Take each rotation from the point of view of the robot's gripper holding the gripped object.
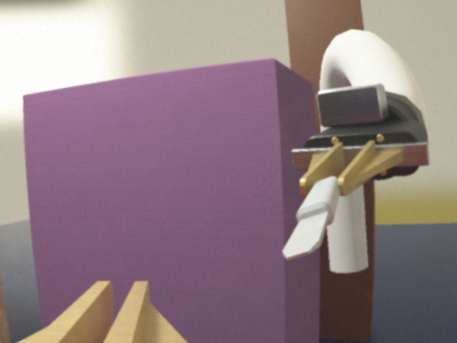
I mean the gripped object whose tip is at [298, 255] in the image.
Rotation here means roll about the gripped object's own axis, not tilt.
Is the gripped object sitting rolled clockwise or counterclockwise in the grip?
clockwise
